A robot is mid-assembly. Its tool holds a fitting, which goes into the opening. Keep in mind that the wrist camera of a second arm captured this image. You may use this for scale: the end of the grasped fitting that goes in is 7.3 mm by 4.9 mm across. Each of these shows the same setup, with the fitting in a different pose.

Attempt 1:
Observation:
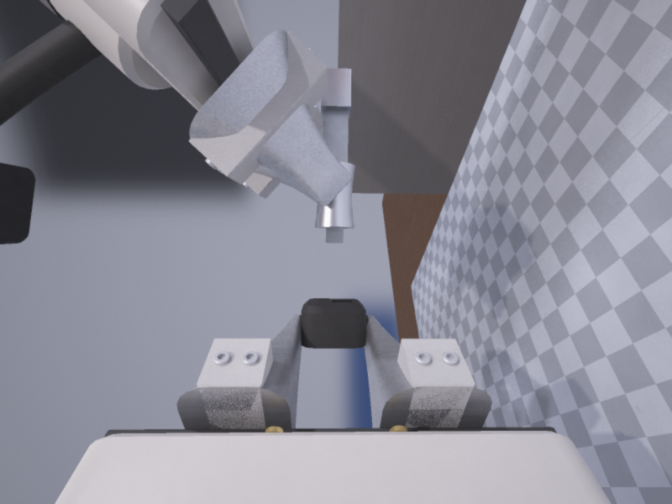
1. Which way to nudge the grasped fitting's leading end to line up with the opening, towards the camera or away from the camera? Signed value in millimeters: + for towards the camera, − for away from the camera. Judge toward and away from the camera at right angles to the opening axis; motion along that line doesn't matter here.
-0.4

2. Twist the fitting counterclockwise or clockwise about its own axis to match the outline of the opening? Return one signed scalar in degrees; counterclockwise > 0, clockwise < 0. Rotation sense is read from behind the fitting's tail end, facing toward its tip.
1

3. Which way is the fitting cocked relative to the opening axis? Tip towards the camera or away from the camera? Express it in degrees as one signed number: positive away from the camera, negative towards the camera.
-2
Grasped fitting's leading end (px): (334, 242)

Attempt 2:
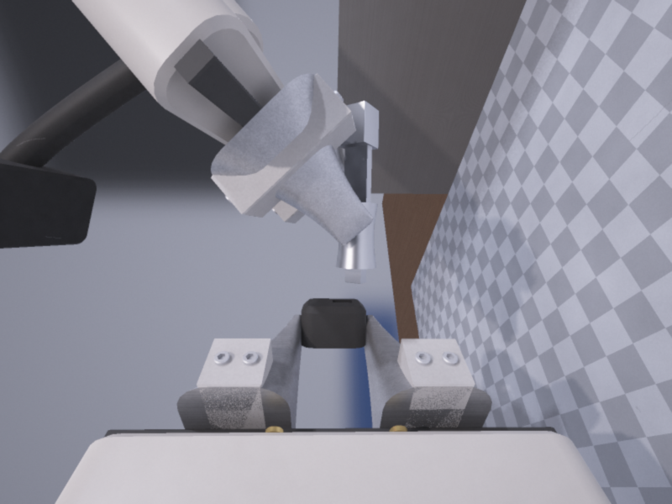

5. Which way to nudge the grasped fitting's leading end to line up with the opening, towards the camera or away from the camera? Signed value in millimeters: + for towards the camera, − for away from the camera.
-4.0

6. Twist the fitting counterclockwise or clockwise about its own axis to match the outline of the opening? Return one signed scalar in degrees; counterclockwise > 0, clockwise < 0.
35

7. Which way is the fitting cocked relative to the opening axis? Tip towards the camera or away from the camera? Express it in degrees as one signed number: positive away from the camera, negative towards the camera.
0
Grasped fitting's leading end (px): (355, 282)

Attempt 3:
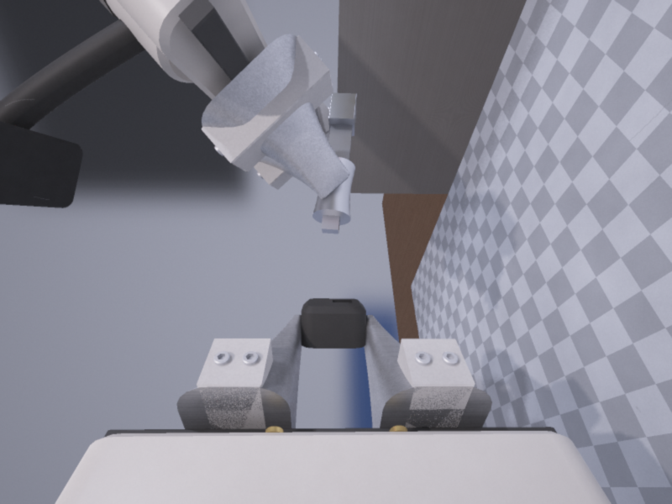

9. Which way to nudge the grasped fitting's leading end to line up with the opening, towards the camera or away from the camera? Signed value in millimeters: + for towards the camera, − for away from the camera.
2.6

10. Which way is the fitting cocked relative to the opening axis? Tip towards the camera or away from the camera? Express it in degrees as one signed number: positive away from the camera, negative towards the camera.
-22
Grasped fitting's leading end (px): (330, 231)

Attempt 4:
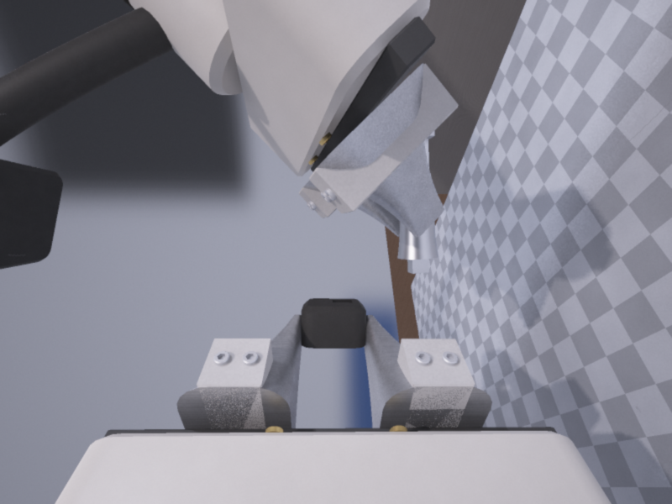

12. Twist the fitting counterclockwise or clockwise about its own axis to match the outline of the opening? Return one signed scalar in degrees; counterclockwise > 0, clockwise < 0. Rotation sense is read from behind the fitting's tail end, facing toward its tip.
-9

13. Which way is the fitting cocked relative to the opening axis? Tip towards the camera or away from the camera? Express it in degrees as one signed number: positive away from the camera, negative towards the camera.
2
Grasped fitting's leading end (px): (418, 272)

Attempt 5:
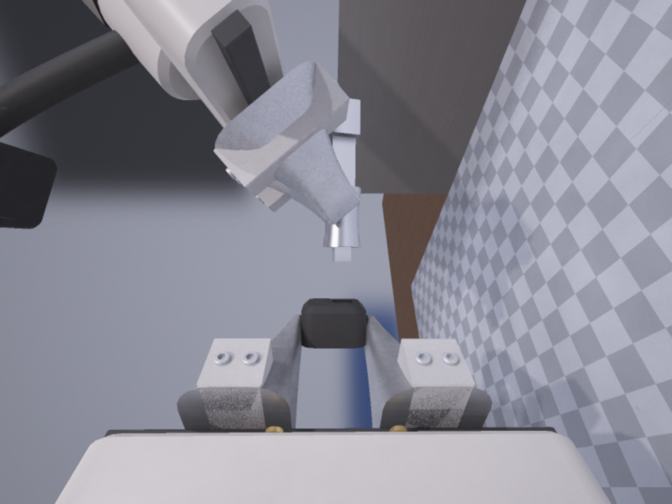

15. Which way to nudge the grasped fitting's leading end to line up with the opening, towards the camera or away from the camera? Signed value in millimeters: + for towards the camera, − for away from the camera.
5.5

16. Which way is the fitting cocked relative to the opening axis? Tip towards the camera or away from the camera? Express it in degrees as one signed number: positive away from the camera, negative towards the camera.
-4
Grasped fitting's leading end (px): (341, 261)

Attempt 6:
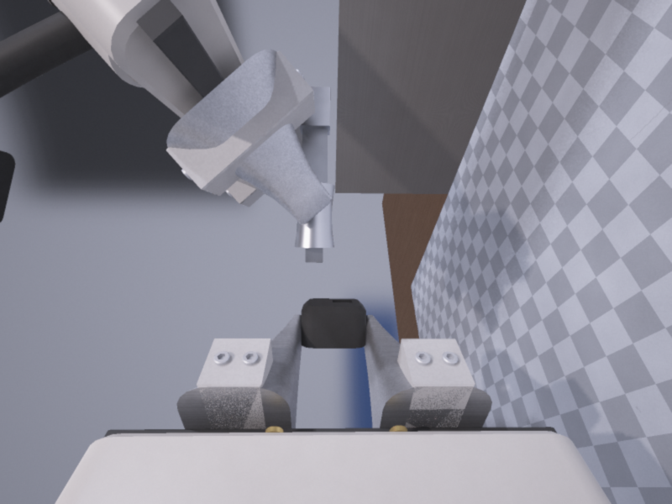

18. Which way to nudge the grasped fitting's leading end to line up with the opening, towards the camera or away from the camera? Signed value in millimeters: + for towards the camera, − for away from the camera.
-0.2

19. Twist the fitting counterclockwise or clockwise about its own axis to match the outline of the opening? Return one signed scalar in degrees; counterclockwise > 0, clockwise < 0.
0

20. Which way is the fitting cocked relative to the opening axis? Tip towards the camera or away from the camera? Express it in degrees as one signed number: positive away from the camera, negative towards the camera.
0
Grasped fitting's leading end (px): (314, 262)

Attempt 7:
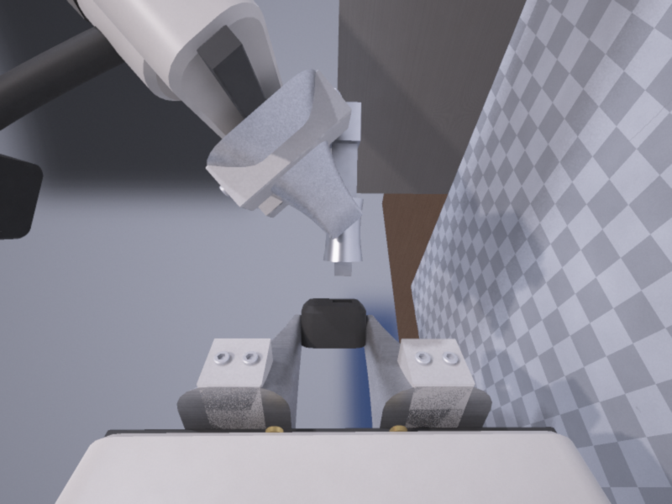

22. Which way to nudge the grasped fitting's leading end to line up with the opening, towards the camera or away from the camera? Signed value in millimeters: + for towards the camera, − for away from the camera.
0.0

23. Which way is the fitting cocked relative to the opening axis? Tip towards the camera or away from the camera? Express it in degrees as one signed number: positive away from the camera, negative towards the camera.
0
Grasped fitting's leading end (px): (342, 275)
